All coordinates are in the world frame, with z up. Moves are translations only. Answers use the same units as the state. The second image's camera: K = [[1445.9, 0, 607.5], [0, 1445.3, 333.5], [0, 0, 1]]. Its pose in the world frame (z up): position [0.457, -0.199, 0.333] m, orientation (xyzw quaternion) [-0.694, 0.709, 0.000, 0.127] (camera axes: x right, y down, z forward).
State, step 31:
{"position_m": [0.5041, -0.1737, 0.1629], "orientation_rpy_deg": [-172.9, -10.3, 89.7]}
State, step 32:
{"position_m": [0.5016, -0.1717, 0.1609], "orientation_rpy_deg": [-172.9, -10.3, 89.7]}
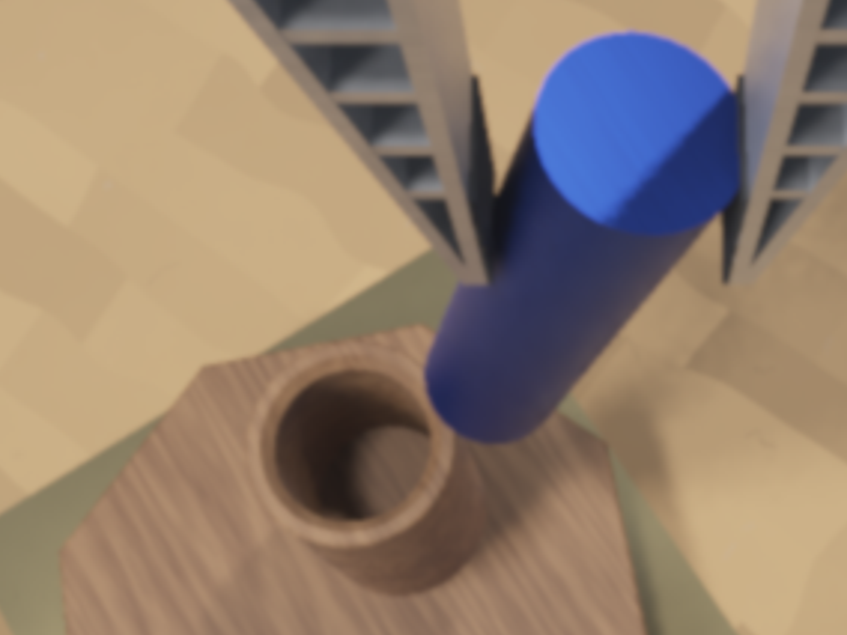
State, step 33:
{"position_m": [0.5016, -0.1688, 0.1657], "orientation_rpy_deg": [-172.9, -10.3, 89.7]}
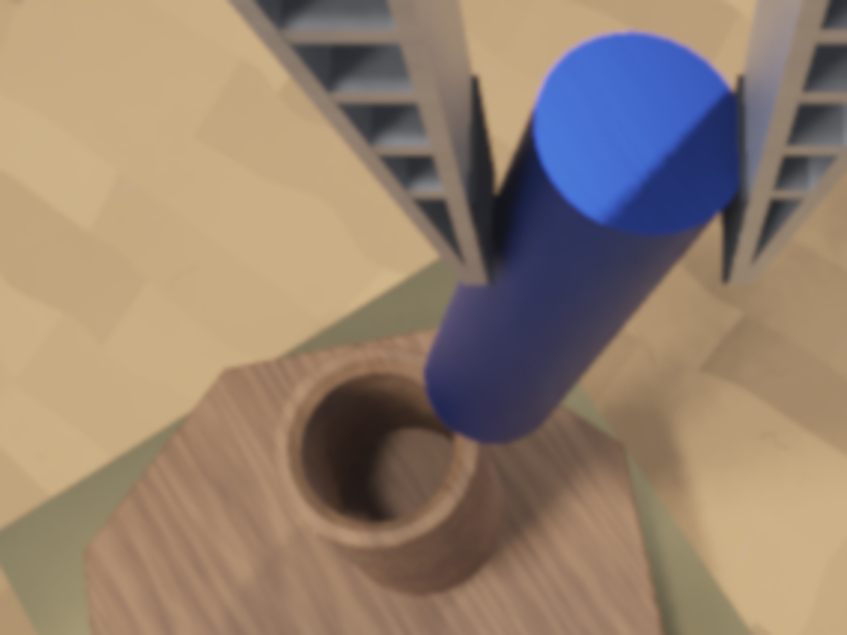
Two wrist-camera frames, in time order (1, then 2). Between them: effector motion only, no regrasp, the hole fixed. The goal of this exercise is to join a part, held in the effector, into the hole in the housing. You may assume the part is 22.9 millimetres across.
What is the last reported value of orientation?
[-172.9, -10.3, 89.7]
